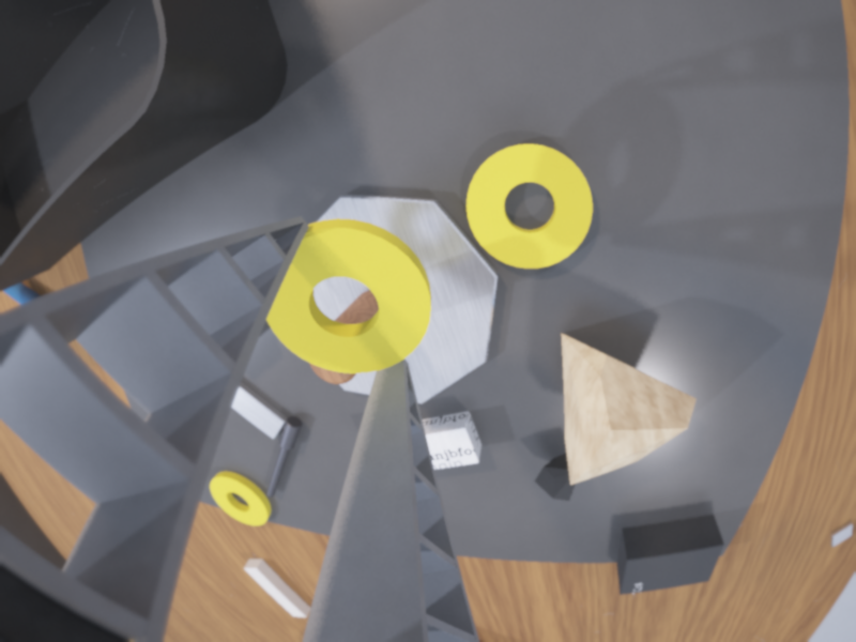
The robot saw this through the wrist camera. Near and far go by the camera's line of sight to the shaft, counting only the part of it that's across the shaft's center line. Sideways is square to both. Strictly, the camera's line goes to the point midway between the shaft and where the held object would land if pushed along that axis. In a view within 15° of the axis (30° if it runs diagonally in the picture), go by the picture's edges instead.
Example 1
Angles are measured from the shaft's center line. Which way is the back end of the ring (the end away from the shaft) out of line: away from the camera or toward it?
Away from the camera

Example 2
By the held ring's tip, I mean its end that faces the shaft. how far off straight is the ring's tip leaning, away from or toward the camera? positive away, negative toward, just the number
-2°

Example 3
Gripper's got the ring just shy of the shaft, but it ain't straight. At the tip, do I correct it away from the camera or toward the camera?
Away

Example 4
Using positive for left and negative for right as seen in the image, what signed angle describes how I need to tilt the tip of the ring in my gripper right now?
-16°

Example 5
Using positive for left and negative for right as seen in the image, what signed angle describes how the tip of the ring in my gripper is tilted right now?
16°

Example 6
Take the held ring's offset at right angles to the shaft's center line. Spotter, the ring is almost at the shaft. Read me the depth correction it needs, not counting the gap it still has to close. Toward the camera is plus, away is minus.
-26 mm

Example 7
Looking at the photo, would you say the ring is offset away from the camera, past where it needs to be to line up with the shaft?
No

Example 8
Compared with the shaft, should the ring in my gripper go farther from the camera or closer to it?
It should go farther from the camera.
